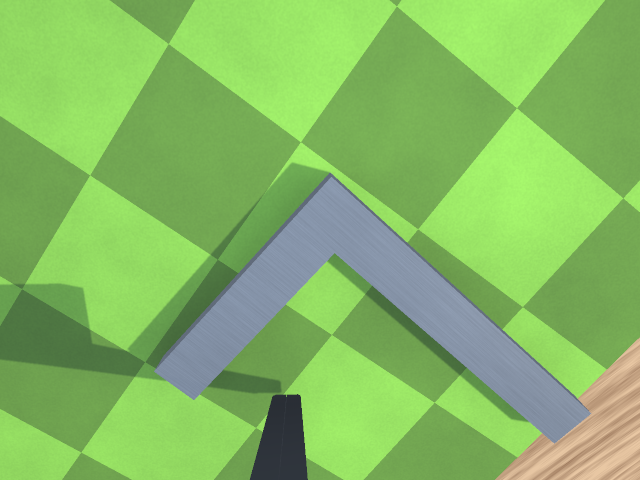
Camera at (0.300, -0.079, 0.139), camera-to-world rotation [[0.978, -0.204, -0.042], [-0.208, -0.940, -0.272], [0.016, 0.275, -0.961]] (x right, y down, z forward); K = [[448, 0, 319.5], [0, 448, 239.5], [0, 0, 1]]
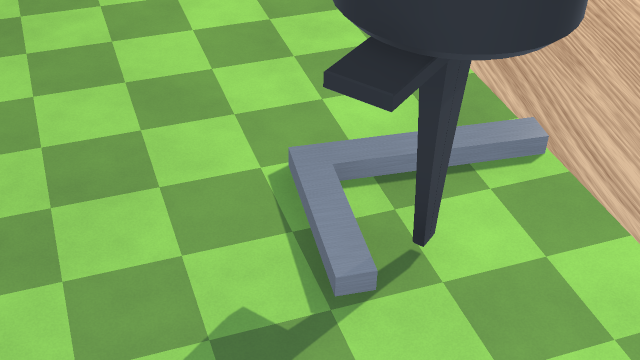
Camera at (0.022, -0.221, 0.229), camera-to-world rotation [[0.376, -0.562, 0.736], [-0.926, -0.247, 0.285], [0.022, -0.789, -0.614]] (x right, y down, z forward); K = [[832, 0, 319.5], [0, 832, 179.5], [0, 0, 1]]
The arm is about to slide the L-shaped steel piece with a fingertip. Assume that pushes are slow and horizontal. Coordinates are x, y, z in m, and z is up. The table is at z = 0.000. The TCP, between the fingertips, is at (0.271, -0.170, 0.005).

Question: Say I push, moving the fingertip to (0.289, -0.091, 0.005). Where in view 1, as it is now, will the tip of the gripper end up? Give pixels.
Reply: (285, 164)

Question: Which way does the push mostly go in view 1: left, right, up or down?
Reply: up

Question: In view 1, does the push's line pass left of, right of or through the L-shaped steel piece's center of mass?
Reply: Left of it

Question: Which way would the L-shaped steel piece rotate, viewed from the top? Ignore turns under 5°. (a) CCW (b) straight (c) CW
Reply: c

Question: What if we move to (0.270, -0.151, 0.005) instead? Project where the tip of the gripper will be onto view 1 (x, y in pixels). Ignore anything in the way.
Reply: (271, 350)
